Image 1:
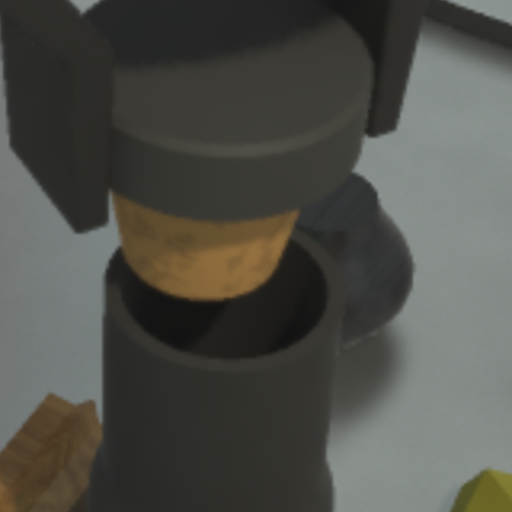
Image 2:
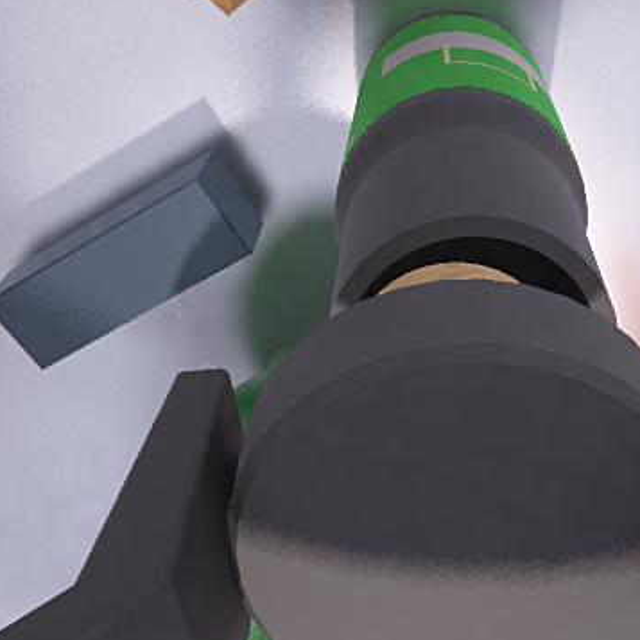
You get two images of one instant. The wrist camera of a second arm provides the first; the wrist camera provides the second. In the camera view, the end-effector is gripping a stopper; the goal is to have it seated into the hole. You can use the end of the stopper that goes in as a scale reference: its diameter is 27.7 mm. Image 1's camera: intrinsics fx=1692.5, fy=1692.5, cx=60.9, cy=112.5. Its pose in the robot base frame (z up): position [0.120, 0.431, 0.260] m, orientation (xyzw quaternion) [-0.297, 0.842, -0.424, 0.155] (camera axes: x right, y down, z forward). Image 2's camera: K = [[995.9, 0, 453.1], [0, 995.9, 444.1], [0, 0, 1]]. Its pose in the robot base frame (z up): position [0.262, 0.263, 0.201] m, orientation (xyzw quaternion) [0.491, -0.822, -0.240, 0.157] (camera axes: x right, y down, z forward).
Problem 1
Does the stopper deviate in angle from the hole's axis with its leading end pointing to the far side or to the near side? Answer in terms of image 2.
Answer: near side
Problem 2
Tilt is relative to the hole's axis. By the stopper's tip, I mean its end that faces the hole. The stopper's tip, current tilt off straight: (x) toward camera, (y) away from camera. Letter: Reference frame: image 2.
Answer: x
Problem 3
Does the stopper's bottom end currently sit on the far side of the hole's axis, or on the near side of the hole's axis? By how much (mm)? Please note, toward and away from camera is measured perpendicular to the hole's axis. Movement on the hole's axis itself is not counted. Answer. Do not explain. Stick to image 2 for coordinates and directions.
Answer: 3.3 mm to the near side
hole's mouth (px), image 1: (223, 286)
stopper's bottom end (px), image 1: (200, 244)
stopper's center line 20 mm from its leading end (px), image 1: (211, 129)
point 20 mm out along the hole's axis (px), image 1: (231, 171)
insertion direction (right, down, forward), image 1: [0.01, 0.81, 0.59]
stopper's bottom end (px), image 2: (454, 356)
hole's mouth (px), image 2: (472, 356)
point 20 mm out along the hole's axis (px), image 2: (480, 455)
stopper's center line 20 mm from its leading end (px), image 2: (462, 469)
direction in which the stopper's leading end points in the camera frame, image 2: [-0.04, -0.58, 0.82]
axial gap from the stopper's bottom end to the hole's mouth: 5.7 mm
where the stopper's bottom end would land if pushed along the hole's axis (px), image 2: (452, 331)
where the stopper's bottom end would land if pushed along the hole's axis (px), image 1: (198, 276)
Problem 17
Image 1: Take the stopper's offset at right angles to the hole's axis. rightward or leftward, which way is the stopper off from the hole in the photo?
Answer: leftward
